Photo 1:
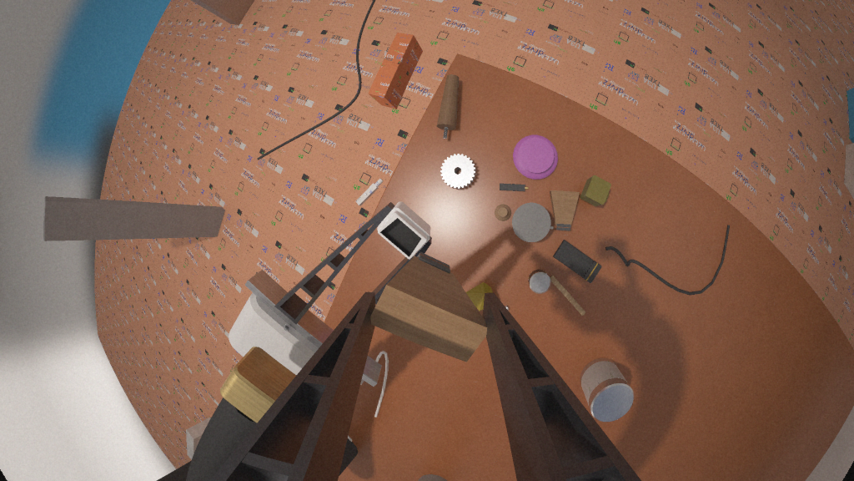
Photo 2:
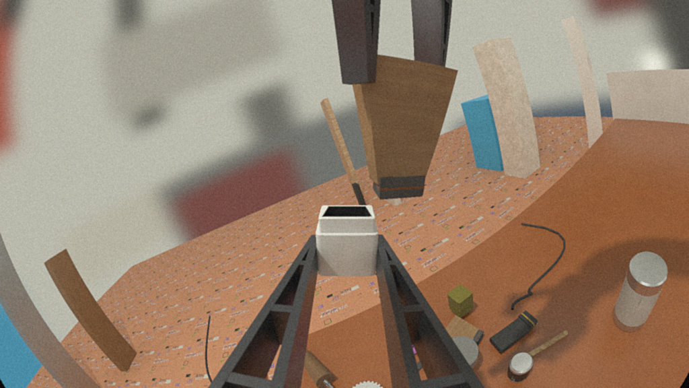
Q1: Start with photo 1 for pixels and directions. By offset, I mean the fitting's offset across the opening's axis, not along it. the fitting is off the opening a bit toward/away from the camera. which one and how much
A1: away, 11.0 mm

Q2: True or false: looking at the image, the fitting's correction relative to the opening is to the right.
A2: False

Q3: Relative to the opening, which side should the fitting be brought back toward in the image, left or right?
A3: Left

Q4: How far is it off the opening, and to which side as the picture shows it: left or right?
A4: 17.6 mm to the right

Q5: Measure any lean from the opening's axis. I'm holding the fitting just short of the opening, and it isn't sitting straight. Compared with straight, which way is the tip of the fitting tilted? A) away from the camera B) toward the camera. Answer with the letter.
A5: B

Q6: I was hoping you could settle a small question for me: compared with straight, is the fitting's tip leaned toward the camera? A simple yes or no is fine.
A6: Yes

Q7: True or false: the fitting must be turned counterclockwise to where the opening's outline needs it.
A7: False

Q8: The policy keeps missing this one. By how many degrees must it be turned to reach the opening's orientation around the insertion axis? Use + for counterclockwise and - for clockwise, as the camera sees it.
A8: -15.1°
